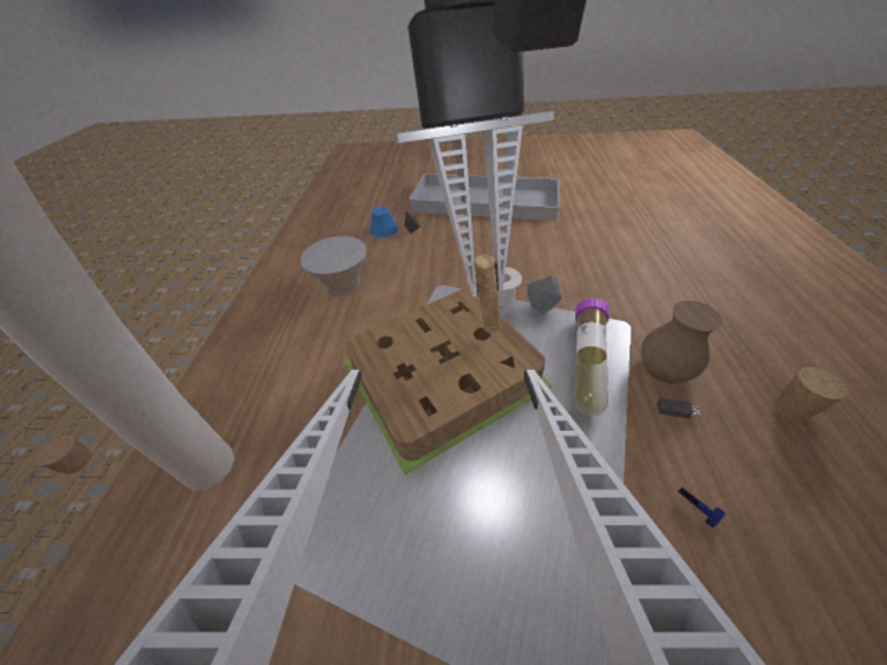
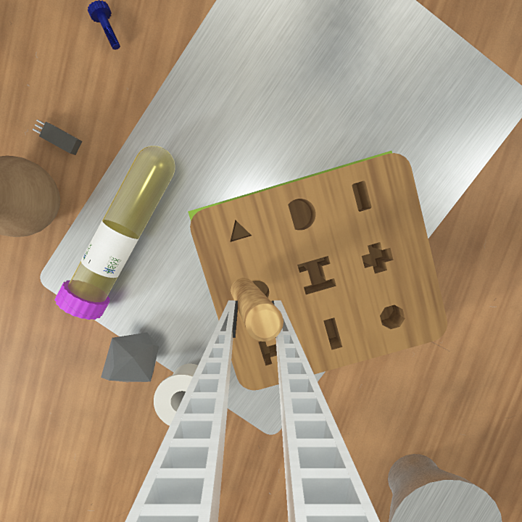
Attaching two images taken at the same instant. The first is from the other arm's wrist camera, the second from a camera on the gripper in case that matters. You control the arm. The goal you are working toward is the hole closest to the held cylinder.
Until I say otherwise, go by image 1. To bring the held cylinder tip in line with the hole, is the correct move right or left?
left
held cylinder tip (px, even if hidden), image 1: [492, 328]
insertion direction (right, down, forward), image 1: [0.05, 0.70, 0.71]
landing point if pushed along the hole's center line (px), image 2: [243, 286]
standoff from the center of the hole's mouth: 8.9 mm
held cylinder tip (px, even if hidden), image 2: [242, 289]
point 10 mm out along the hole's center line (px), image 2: [257, 296]
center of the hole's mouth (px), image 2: [257, 292]
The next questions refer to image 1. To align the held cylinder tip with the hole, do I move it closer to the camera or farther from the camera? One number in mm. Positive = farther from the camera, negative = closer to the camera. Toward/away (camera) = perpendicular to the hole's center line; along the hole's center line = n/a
0.6
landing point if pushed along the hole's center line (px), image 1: [492, 334]
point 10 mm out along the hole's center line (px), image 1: [482, 326]
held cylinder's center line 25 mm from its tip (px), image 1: [490, 310]
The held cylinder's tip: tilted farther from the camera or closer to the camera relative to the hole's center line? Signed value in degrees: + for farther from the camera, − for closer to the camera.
5
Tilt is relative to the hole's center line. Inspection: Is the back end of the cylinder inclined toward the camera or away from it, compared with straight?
The back end is inclined 5° toward the camera.
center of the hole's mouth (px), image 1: [481, 333]
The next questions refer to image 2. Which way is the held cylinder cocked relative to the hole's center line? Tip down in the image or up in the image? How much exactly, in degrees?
2° down
